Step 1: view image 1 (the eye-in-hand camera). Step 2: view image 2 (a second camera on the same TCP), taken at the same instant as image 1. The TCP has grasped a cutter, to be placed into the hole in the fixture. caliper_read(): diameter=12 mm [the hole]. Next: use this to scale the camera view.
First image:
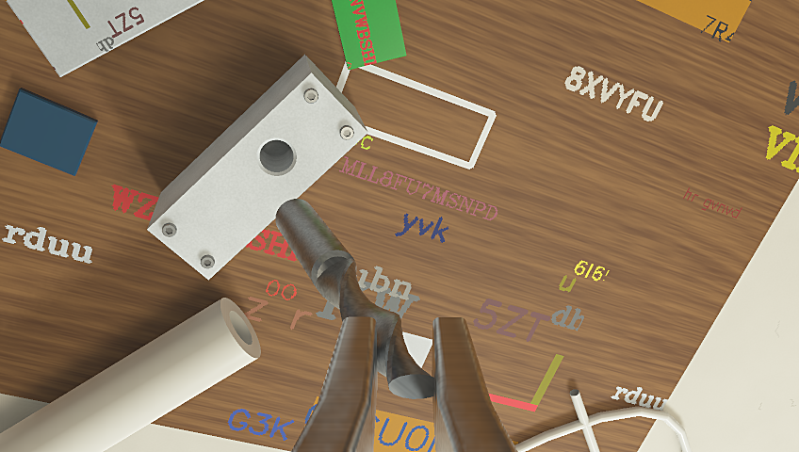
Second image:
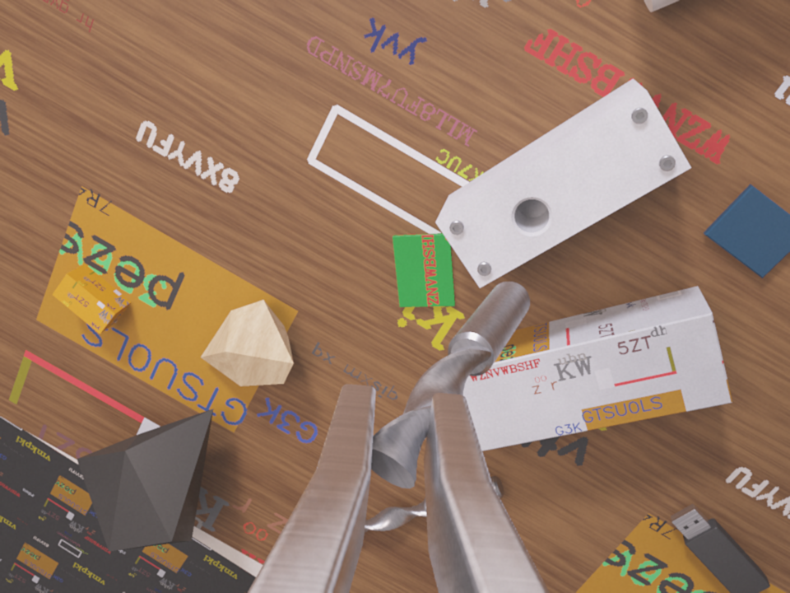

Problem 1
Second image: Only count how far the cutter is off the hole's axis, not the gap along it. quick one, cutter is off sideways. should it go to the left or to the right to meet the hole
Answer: to the right
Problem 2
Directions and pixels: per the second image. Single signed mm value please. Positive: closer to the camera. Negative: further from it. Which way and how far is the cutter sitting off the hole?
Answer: -4
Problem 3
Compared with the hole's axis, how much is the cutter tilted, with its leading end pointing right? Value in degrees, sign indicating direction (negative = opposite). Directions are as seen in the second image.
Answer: +12
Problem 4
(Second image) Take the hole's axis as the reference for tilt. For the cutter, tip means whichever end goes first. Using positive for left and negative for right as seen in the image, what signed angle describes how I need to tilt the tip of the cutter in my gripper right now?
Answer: 12°
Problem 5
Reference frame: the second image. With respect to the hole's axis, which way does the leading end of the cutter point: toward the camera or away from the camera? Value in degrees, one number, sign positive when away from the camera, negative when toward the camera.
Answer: +1
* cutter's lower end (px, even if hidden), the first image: [294, 216]
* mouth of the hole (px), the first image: [276, 157]
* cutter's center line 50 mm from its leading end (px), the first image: [353, 298]
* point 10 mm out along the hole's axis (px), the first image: [277, 165]
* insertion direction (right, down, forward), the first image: [-0.17, -0.38, 0.91]
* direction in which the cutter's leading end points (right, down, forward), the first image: [-0.37, -0.35, 0.86]
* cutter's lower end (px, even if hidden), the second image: [511, 299]
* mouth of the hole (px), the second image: [531, 216]
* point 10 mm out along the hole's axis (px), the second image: [531, 224]
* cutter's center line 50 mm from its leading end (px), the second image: [451, 380]
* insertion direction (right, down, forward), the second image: [0.19, -0.37, 0.91]
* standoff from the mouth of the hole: 68 mm
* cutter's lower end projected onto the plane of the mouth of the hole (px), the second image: [519, 226]
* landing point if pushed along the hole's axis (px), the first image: [286, 145]
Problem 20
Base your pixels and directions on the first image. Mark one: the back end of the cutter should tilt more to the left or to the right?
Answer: left
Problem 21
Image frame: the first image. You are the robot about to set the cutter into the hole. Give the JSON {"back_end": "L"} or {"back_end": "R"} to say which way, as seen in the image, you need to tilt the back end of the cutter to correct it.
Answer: {"back_end": "L"}
